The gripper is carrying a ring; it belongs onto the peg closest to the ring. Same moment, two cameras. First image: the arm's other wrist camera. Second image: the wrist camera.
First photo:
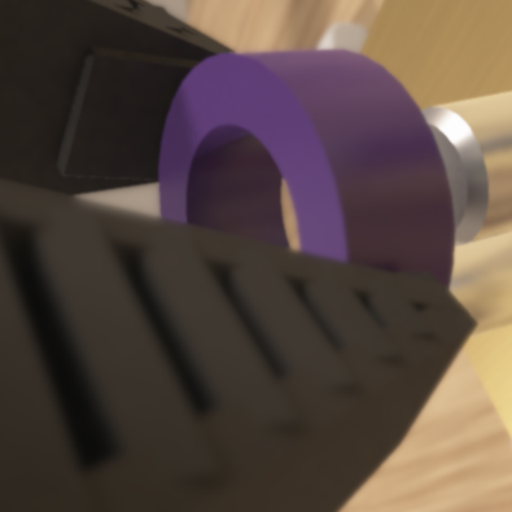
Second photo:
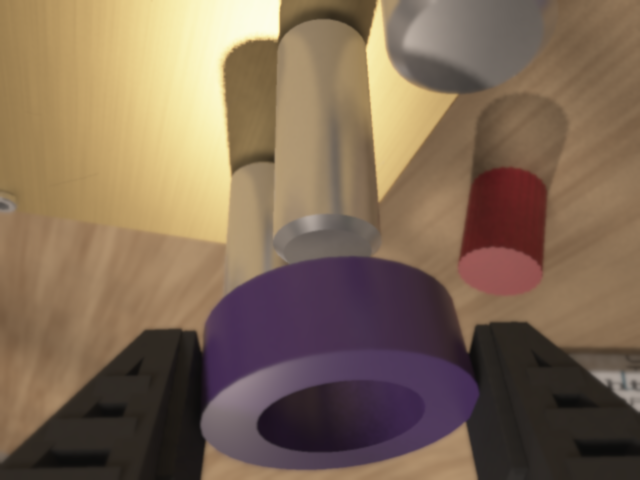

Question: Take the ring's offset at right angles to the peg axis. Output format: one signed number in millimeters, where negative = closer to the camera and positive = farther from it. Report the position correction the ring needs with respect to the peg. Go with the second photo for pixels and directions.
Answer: -1.6
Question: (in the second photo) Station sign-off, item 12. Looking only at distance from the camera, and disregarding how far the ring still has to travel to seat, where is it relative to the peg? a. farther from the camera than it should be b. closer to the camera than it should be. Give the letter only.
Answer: a
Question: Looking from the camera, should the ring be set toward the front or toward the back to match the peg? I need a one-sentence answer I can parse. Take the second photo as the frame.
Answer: It should be set toward the front.
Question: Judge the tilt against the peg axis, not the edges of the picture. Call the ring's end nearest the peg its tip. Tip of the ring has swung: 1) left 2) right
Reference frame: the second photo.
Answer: 1
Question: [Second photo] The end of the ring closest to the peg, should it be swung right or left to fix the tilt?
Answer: It should be swung right.
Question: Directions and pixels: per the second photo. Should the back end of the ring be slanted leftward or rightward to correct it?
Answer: It should be slanted leftward.
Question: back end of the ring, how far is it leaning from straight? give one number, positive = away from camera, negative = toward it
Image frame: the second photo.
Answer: -8°
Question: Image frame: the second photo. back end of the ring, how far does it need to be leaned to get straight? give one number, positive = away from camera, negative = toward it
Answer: +8°
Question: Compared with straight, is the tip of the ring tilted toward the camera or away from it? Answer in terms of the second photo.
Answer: The tip is tilted 8° away from the camera.
